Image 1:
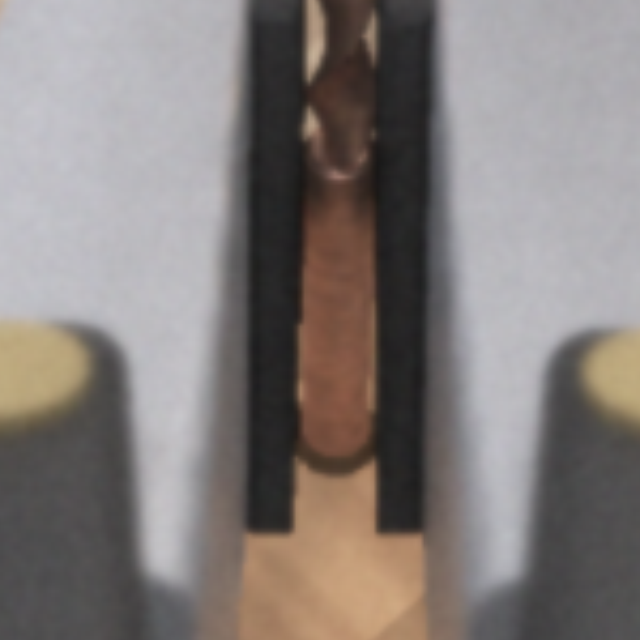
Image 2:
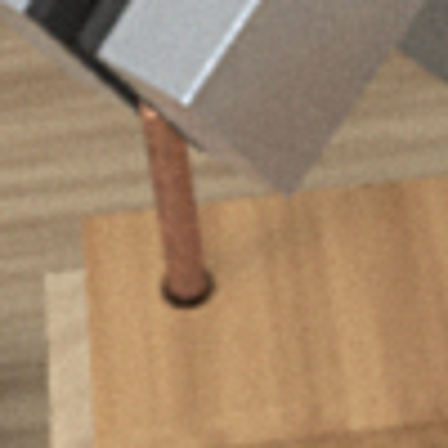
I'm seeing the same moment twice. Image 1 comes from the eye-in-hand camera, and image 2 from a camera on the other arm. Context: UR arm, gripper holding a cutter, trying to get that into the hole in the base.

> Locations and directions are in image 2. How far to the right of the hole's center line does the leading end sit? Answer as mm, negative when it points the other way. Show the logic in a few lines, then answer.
Leading end at (188, 284), hole at (187, 287)
Gap along the axis ≈ 0.2 mm
Pushed straight in, it lands at (188, 285)
Its miss has a component of 1.3 px to the right
Scale that way ≈ 12.64 px/mm
Offset = 1.3 / 12.64 = 0.1 mm
=> +0.1
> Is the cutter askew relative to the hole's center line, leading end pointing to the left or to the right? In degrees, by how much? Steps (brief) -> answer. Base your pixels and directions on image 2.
Leading end at (188, 284)
10 mm back along its center line: (175, 203)
If it were straight, that would be at (175, 198)
The difference has a component of 0.1 px to the right
At about 13.31 px/mm, that's 0.1 / 13.31 = 0.0 mm
Its rear end leans asin(0.0 / 10) = 0° that way
=> 0 deg
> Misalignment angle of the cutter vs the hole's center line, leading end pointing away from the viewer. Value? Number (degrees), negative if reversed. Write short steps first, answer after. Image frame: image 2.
If it were straight, the cutter would be seen about 41° from end-on
It's seen about 38° from end-on
Its rear end leans 41 - 38 = 3° toward the viewer, so its leading end points away from the viewer
=> +3
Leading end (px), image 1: (336, 432)
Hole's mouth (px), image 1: (335, 432)
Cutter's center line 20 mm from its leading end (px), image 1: (339, 171)
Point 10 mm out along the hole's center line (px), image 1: (345, 315)
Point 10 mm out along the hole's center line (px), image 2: (174, 201)
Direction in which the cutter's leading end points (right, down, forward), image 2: [0.03, 0.58, 0.82]
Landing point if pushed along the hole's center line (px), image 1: (335, 434)
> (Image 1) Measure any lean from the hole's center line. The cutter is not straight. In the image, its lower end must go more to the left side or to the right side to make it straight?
left
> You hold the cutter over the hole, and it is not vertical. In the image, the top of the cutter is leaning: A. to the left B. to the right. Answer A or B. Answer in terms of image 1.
A
